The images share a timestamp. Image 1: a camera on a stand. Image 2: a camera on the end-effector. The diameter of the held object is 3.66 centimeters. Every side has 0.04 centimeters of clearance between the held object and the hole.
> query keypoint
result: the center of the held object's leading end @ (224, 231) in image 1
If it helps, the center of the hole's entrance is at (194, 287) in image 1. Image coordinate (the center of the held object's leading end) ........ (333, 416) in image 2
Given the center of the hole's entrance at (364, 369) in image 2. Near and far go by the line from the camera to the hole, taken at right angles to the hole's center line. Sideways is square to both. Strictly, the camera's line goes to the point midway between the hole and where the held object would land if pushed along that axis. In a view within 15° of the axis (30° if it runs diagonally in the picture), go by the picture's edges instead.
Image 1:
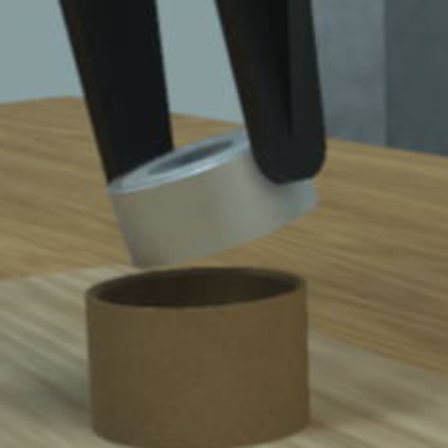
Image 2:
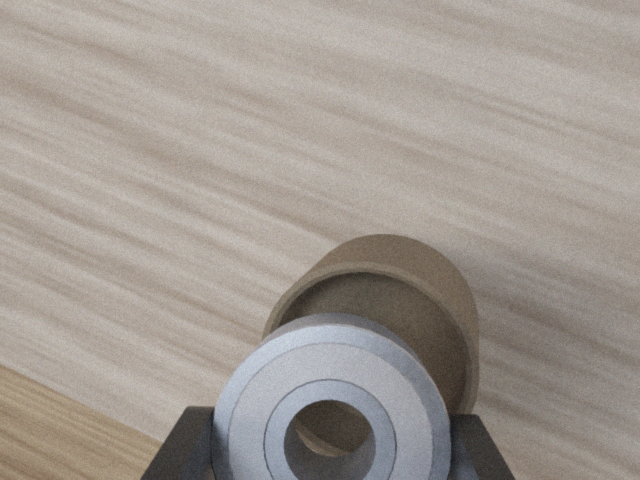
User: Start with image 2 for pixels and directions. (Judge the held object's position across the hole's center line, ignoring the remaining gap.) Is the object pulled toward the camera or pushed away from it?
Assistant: pushed
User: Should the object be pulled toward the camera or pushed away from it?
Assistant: pulled
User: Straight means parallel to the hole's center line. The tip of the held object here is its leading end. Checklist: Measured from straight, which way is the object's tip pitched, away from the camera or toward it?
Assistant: The tip is pitched 16.0° away from the camera.
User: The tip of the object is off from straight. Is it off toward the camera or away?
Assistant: away
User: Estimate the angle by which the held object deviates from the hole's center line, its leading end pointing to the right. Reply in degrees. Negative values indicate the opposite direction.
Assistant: -5.4
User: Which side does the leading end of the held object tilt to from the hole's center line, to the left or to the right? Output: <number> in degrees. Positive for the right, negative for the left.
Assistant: -5.4
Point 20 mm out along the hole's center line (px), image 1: (190, 183)
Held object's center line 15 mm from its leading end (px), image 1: (198, 157)
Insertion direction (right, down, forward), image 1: [0.08, 0.96, 0.25]
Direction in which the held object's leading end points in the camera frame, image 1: [0.36, 0.91, 0.21]
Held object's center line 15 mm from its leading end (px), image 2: (329, 444)
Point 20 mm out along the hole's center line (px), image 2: (341, 420)
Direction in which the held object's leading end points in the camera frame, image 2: [0.06, 0.02, 1.00]
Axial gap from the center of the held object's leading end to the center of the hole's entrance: 10.3 mm
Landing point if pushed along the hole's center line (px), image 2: (345, 391)
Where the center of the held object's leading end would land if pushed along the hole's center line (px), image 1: (226, 284)
